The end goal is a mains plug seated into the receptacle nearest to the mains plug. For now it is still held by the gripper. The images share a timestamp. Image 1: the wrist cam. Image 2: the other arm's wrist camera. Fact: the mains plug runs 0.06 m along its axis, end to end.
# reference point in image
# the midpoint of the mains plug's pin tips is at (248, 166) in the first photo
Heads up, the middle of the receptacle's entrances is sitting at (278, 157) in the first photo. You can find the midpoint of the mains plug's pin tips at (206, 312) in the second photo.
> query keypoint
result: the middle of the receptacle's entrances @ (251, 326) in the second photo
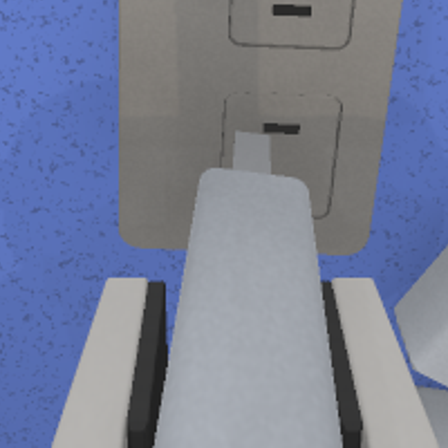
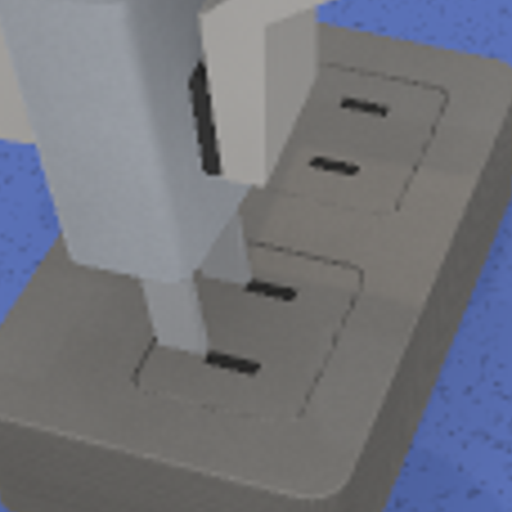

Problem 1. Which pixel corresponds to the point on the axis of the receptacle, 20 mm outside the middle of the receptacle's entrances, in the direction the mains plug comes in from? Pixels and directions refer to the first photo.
(294, 253)

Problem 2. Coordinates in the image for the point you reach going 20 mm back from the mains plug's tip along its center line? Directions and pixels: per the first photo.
(245, 258)

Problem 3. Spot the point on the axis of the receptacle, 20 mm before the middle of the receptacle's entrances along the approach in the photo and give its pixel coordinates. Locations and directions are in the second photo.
(237, 216)

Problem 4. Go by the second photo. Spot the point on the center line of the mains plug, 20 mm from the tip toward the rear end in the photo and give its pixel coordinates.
(178, 192)

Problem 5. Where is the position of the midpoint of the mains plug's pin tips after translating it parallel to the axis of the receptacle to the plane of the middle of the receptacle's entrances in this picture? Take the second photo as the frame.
(207, 320)

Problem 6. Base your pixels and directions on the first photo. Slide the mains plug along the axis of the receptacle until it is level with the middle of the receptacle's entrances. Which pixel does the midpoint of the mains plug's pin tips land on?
(248, 160)

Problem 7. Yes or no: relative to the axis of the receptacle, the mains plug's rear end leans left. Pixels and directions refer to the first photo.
yes

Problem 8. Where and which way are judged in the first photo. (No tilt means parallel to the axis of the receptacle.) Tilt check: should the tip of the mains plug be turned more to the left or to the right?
left

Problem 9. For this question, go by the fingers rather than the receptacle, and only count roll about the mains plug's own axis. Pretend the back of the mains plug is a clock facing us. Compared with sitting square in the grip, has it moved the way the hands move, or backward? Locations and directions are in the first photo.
It has moved the way the hands move, 5°.

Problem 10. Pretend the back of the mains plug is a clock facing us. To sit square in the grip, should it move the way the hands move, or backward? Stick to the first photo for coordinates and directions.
It should move backward, 5°.

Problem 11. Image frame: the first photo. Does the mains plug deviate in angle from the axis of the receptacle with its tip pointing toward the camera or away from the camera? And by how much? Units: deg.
4° away

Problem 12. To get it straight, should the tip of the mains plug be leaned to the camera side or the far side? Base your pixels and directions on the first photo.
Lean it 4° to the camera side.

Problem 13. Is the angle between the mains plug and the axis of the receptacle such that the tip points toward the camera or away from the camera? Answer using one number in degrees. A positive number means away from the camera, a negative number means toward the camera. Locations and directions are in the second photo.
-5

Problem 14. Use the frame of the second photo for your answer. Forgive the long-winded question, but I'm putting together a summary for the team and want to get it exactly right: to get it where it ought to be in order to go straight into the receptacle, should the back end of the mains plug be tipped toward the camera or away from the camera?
Toward
